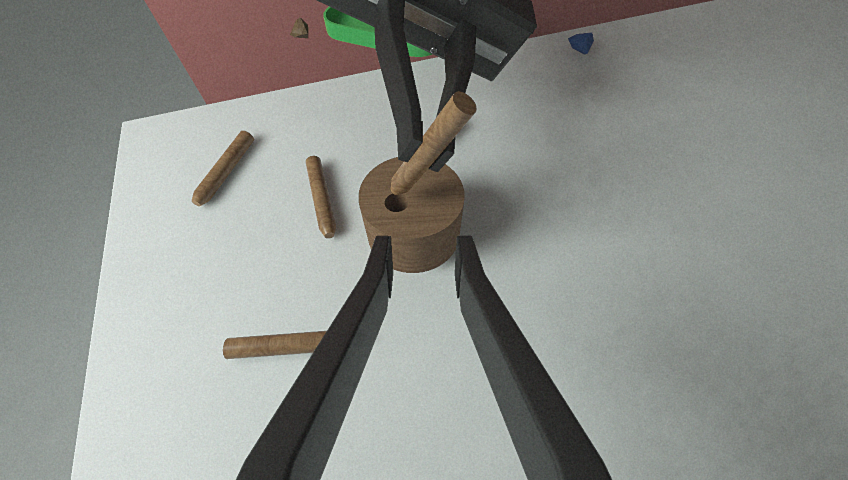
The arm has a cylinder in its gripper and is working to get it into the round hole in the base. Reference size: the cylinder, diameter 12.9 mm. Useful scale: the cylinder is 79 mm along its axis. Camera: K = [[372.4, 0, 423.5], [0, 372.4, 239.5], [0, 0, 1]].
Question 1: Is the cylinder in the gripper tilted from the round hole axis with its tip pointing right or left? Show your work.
Tip at (396, 190)
50 mm back along its center line: (434, 141)
If it were straight, that would be at (389, 126)
The difference has a component of 43.9 px right
At about 1.96 px/mm, that's 43.9 / 1.96 = 22.4 mm
Its upper end leans asin(22.4 / 50) = 27° that way, so its tip points left
So: Left
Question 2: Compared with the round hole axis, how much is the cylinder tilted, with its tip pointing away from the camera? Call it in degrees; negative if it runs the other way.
10
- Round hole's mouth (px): (396, 202)
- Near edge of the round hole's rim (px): (397, 212)
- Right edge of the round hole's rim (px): (408, 201)
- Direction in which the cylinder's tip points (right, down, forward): [-0.46, 0.39, 0.80]
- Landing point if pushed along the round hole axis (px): (397, 201)
